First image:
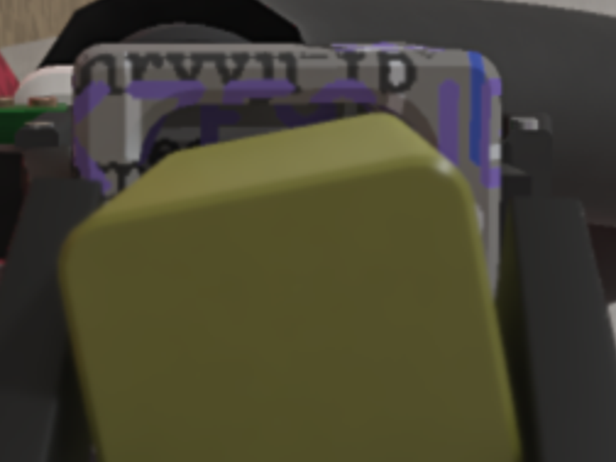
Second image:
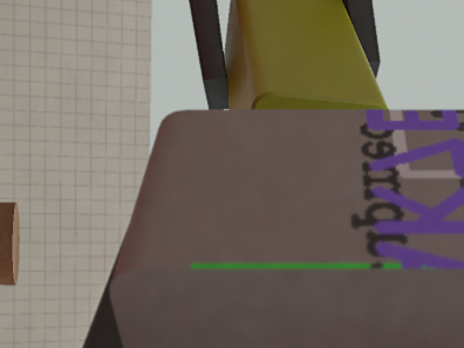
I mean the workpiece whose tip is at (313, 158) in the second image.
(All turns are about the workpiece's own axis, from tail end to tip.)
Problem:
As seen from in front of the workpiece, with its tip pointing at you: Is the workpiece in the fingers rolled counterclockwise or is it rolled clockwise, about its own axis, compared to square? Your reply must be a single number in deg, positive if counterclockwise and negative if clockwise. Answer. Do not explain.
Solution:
-13
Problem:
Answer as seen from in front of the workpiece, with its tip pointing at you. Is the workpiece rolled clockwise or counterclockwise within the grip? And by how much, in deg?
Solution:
13 degrees clockwise
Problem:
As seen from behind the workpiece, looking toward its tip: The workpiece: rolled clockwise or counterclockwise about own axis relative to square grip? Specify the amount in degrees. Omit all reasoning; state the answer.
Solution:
13 degrees counterclockwise
